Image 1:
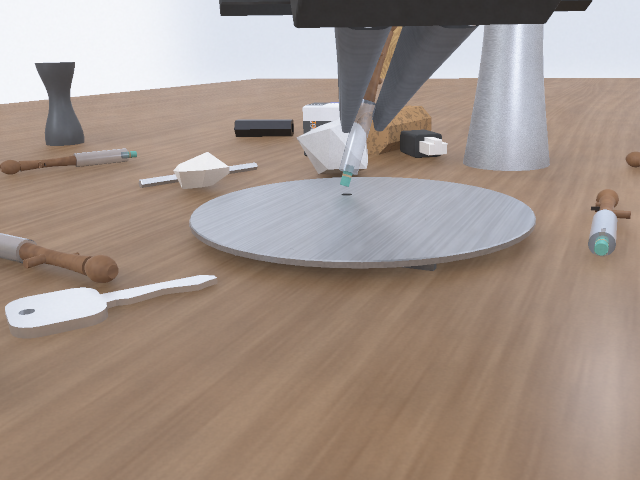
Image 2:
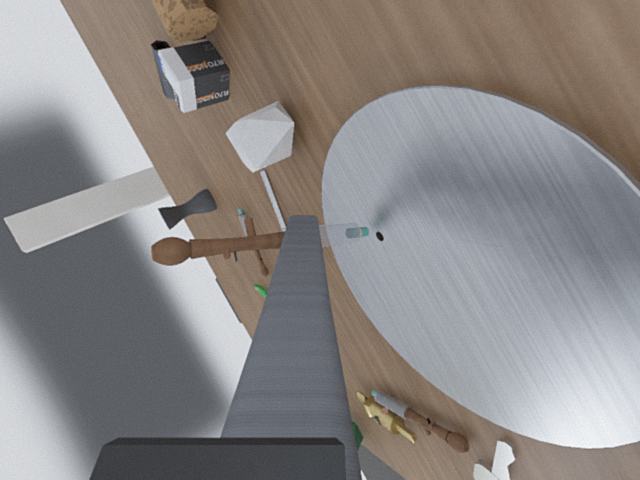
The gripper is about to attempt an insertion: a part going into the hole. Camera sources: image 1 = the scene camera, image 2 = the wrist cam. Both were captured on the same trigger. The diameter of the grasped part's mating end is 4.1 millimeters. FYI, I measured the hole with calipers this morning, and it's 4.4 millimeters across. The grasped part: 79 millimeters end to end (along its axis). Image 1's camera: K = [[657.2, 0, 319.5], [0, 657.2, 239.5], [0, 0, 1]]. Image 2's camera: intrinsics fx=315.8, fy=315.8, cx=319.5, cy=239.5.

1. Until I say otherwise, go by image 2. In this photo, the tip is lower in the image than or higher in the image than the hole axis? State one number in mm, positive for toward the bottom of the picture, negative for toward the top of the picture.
-4.6
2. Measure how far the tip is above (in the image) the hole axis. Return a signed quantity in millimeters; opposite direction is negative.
+4.6
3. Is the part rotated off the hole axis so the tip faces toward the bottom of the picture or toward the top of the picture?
down
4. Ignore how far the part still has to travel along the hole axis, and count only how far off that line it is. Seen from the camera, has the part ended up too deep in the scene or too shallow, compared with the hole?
Too deep
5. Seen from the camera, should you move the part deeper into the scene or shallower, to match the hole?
Shallower
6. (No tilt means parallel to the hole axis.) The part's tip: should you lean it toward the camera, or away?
toward
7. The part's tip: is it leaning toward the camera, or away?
away
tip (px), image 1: [344, 185]
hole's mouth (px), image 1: [346, 194]
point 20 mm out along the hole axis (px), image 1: [346, 147]
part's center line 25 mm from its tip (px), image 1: [359, 129]
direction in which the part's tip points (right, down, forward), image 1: [-0.26, 0.96, 0.04]
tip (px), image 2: [366, 231]
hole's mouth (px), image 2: [379, 236]
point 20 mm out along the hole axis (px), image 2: [342, 259]
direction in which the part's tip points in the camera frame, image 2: [0.84, -0.09, 0.53]
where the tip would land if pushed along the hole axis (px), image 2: [370, 228]
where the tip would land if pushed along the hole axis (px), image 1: [344, 191]
